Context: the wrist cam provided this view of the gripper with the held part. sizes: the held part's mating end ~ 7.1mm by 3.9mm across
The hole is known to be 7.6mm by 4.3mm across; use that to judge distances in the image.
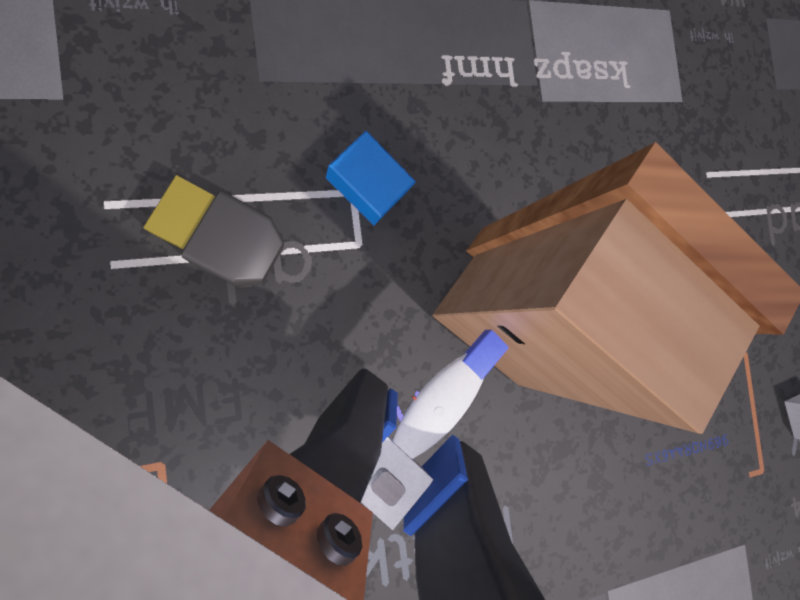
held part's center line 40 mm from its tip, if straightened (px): (408,469)
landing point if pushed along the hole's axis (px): (499,334)
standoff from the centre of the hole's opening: 1.0 mm
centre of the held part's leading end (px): (497,338)
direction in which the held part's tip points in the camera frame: [0.67, -0.71, 0.21]

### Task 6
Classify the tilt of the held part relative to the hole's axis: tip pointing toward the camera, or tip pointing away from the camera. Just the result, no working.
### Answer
away

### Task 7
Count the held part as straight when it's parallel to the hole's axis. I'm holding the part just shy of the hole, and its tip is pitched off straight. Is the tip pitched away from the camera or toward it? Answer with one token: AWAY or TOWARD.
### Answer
AWAY

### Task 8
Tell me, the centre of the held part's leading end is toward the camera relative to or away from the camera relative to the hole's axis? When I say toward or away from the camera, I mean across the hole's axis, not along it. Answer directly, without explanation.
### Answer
away

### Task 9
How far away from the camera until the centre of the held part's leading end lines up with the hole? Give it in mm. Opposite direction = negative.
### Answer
-6.1
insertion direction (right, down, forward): [0.59, -0.79, 0.19]
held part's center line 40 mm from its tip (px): (394,458)

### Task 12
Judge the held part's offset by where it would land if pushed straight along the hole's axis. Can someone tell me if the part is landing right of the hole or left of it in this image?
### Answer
It's landing left of it.

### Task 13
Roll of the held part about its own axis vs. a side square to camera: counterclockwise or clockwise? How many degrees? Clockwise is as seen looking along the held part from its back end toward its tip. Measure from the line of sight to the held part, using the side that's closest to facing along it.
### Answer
clockwise, 21°
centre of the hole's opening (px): (511,335)
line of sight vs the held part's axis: 73°
